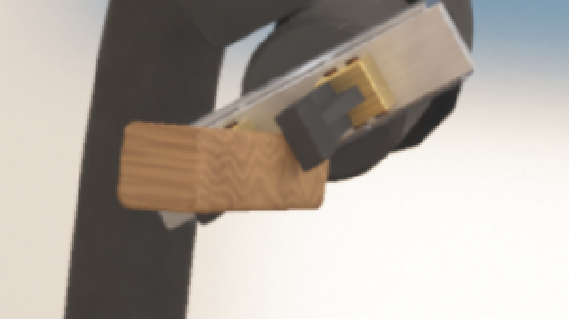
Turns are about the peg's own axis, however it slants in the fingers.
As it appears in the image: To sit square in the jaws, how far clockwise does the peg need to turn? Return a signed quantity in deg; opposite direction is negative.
-32
